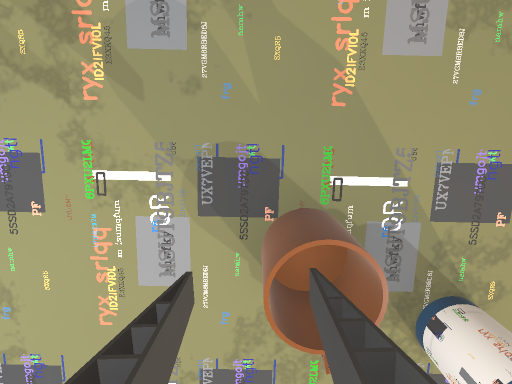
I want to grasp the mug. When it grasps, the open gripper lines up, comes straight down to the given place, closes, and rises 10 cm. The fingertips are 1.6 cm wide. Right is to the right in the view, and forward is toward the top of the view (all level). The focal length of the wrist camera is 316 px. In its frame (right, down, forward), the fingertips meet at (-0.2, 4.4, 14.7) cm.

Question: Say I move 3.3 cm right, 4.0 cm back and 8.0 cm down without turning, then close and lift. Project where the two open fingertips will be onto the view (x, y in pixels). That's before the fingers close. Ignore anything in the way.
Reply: (261, 285) and (334, 283)

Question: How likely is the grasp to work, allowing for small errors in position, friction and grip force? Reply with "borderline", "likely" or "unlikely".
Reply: borderline

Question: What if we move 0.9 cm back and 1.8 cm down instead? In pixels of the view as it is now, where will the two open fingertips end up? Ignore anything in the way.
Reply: (200, 285) and (303, 283)

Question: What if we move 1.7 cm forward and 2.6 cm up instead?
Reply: (178, 279) and (322, 275)
